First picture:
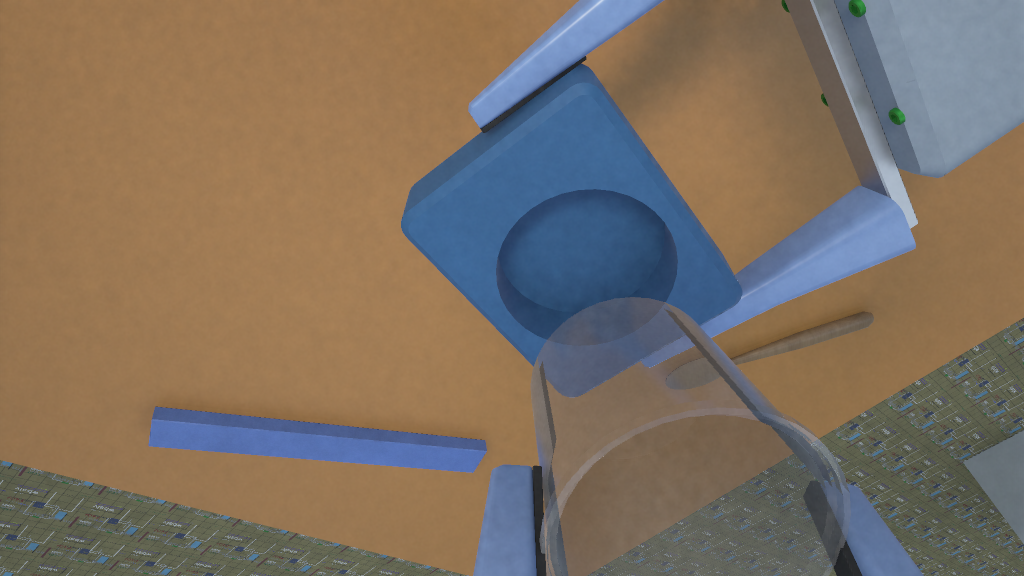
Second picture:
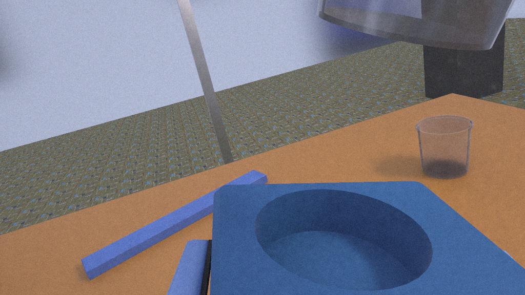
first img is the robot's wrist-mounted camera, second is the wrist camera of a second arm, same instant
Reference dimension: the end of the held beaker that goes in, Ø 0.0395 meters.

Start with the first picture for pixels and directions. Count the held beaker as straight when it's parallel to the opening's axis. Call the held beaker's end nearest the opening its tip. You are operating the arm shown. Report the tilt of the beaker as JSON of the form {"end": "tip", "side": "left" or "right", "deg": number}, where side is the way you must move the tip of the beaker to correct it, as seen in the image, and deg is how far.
{"end": "tip", "side": "right", "deg": 6}
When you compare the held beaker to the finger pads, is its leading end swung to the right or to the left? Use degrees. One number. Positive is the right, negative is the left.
-4
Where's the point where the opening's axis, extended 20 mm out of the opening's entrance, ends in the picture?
x=594, y=311
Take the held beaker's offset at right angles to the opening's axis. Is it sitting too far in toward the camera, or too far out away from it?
Too far in toward the camera
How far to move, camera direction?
7.8 mm away from the camera.
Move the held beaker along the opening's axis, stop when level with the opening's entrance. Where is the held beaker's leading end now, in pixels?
x=592, y=247
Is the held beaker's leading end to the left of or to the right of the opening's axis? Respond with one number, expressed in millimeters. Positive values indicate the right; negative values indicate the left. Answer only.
3.1
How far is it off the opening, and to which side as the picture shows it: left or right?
3.1 mm to the right
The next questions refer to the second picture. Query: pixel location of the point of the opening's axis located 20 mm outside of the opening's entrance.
x=347, y=169
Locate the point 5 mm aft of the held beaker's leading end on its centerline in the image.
x=406, y=4
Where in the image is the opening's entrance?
x=339, y=228
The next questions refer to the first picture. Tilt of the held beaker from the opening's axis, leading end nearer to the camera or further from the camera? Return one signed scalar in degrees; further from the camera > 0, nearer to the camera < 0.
8
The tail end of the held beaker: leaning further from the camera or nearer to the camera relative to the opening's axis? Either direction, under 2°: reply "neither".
Nearer
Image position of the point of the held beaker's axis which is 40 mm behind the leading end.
x=683, y=513
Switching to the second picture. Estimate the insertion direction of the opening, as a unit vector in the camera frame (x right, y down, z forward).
[-0.03, 0.94, 0.35]
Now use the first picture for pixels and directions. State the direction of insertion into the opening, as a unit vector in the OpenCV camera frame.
[-0.01, -0.53, 0.85]
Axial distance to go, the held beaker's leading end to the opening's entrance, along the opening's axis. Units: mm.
59.3 mm
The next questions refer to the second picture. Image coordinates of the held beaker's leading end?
x=399, y=27
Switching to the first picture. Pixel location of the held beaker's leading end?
x=623, y=383
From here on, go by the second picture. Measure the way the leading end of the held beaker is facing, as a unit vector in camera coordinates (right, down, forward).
[-0.13, 0.87, 0.48]
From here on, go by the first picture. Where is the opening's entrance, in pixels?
x=586, y=272
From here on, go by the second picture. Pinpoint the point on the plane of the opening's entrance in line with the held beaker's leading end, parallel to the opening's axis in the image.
x=365, y=239
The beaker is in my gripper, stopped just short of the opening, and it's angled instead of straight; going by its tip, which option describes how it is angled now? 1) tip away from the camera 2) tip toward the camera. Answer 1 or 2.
1
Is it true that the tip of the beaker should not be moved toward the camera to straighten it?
No
